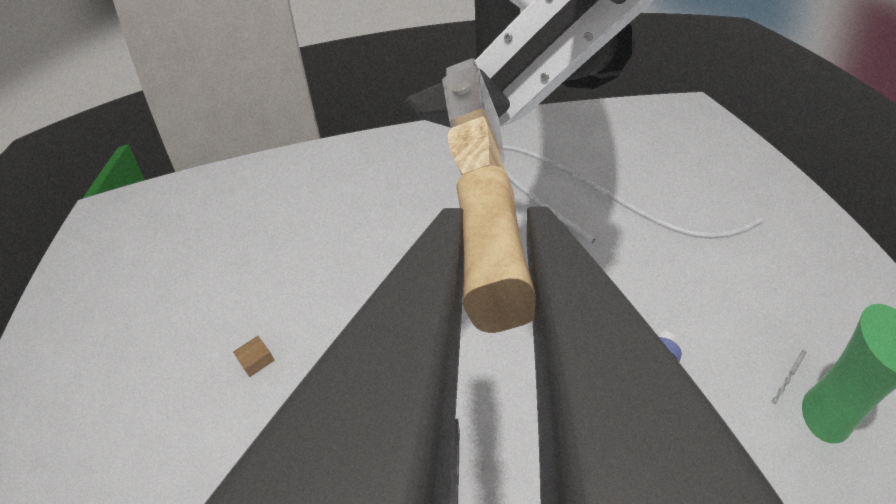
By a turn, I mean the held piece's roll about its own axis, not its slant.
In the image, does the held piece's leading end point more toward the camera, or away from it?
Away
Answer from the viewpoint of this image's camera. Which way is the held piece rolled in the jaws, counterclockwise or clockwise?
Counterclockwise
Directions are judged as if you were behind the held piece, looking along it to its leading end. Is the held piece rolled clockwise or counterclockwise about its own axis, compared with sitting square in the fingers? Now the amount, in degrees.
18 deg counterclockwise
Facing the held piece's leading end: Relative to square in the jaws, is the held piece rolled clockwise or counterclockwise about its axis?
Clockwise
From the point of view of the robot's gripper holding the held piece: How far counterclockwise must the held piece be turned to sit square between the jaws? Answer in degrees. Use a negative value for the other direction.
-18
